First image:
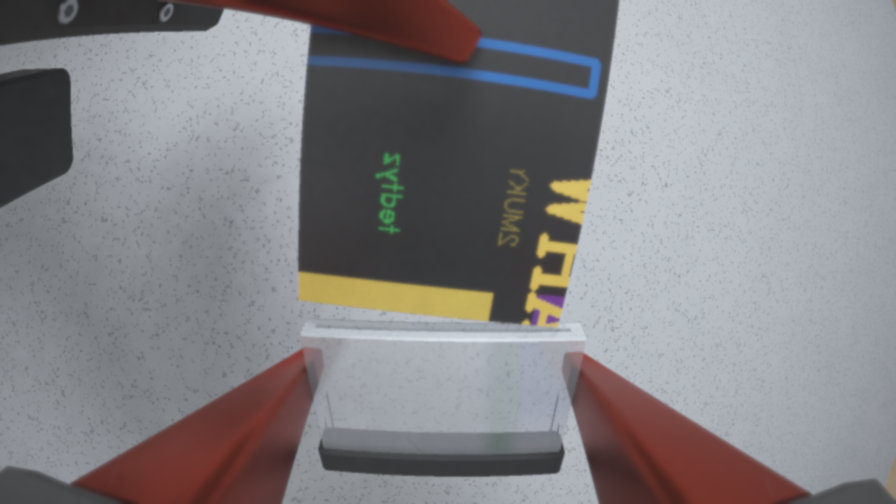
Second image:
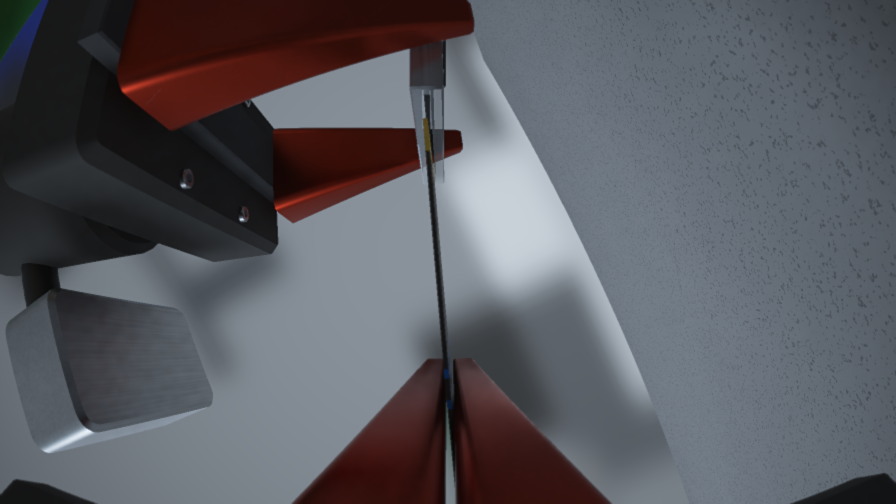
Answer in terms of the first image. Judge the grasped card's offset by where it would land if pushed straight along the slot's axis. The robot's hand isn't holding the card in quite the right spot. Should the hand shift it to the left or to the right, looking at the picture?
It should shift it to the right.
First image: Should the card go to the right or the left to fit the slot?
It should go to the right.
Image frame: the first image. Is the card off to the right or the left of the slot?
It's off to the left.
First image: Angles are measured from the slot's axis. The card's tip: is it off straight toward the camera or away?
Toward, by 3°.
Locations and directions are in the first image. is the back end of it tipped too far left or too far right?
right
